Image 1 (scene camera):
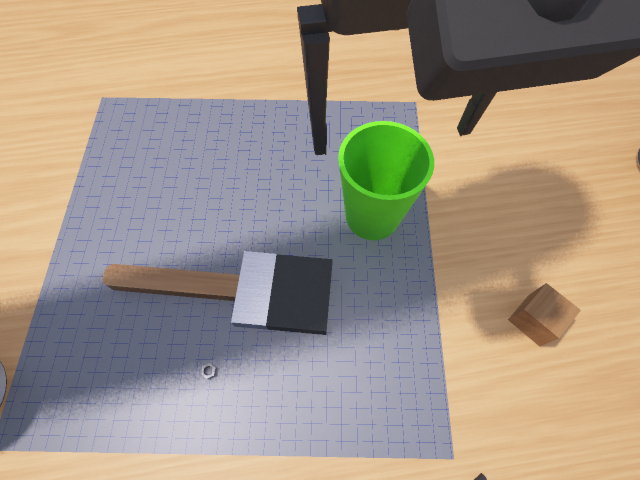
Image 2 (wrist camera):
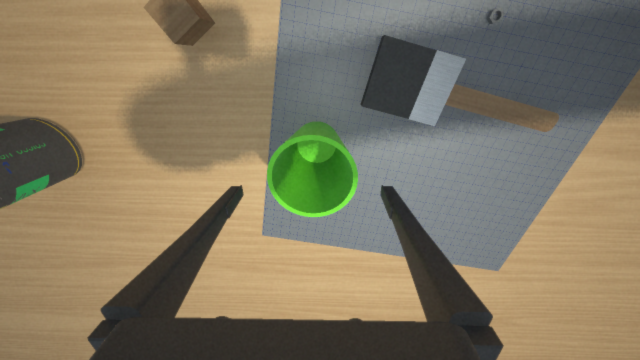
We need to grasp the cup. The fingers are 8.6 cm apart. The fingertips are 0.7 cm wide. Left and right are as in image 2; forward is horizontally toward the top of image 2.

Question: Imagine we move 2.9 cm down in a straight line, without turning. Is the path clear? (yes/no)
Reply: yes
